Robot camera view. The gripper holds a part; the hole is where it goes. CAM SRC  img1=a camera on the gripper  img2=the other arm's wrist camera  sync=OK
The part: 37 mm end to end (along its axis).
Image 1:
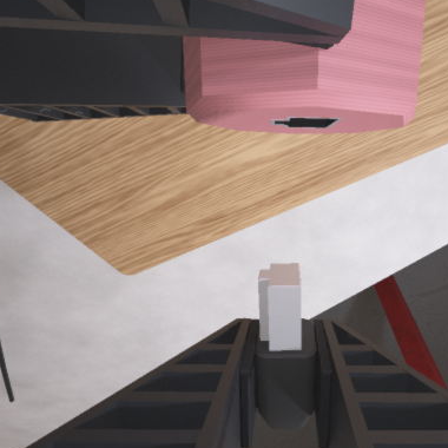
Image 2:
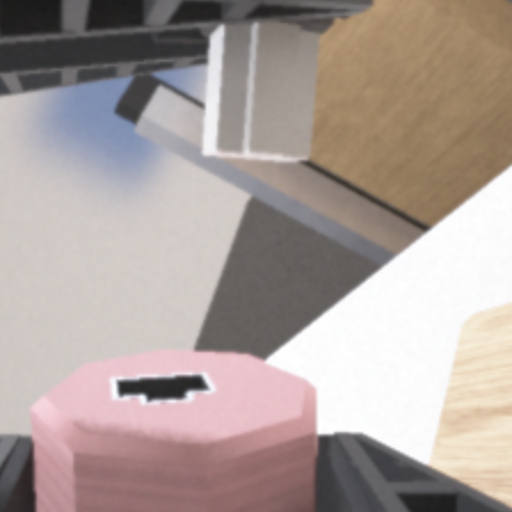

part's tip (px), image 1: [284, 273]
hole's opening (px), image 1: [310, 123]
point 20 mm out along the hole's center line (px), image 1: [307, 245]
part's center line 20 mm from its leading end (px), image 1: [285, 353]
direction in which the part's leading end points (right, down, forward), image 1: [-0.01, -0.96, -0.28]
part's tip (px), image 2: [254, 157]
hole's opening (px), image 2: [162, 385]
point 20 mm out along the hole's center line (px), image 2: [158, 232]
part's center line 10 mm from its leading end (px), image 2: [260, 74]
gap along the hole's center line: 29.2 mm
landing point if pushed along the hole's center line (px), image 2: [255, 388]
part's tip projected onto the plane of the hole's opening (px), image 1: [286, 130]
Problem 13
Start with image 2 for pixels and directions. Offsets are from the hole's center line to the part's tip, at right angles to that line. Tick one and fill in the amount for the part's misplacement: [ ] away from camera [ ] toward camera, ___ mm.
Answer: Toward camera, 1.1 mm
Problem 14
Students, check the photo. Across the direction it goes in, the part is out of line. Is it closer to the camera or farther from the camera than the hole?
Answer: Closer
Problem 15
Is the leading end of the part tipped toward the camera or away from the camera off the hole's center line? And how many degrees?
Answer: 2.4 degrees toward
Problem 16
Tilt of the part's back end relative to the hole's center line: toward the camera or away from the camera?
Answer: away
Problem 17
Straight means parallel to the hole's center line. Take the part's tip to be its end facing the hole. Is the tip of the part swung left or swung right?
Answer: It's swung left.
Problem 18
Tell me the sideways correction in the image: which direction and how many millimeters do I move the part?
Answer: Left, 12.0 mm
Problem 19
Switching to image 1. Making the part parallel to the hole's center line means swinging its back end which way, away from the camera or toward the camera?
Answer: toward
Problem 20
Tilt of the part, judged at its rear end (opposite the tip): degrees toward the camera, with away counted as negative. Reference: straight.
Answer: -5.1°
